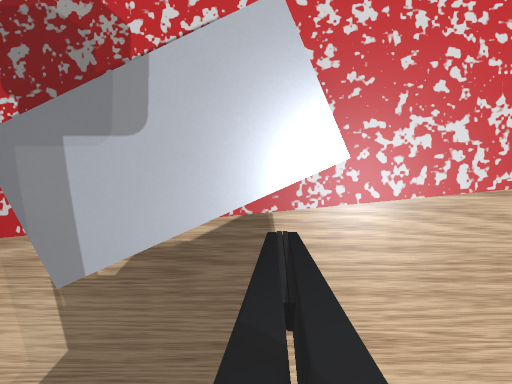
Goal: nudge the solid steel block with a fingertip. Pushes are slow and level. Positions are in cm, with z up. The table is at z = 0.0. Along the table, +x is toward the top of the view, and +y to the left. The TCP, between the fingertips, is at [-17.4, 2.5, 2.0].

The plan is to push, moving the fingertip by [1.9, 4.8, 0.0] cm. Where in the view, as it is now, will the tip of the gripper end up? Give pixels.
[154, 196]

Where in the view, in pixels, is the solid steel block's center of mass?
[183, 146]

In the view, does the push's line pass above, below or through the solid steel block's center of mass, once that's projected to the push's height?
Below it

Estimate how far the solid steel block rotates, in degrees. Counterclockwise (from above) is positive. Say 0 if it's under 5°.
-23

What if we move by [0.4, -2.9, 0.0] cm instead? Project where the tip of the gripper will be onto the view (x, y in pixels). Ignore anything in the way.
[358, 234]

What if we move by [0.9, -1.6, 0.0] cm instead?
[323, 222]
